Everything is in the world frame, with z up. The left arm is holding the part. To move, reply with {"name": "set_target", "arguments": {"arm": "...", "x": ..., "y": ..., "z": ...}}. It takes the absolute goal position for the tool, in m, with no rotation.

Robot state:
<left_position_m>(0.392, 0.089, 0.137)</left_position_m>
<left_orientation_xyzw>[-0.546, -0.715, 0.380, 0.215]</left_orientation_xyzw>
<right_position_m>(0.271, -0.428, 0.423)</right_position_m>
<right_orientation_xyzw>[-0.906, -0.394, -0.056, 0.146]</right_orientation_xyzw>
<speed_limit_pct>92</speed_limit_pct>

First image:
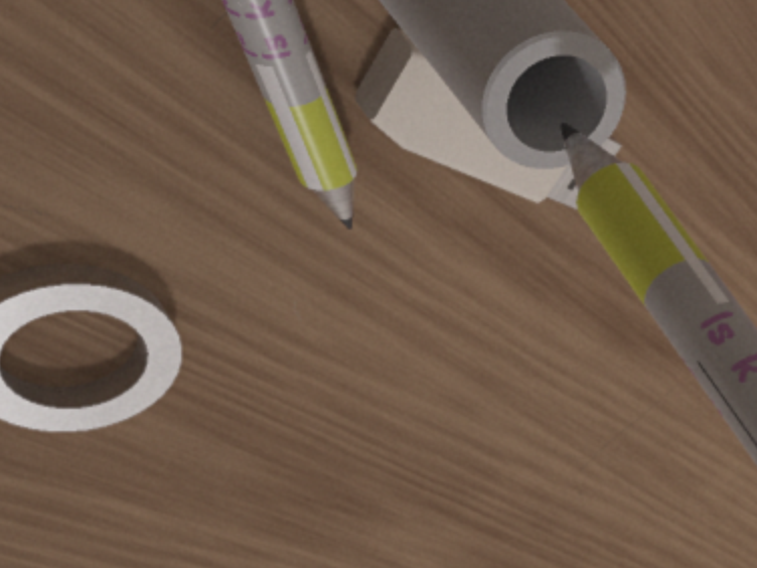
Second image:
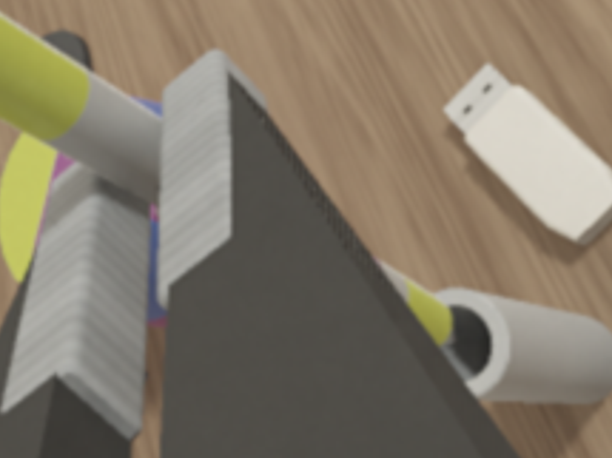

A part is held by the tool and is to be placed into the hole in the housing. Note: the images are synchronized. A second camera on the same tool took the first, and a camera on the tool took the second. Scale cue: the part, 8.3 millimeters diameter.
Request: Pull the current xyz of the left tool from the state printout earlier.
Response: (0.392, 0.089, 0.137)
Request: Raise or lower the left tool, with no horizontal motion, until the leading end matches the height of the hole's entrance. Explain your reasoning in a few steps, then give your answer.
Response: Now at (0.392, 0.089, 0.137)
Move by (0.000, 0.000, -0.003)
x: 0.392 + 0.000 = 0.392
y: 0.089 + 0.000 = 0.089
z: 0.137 - 0.003 = 0.134
Answer: {"name": "set_target", "arguments": {"arm": "left", "x": 0.392, "y": 0.089, "z": 0.134}}
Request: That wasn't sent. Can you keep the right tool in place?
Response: {"name": "set_target", "arguments": {"arm": "right", "x": 0.271, "y": -0.428, "z": 0.423}}
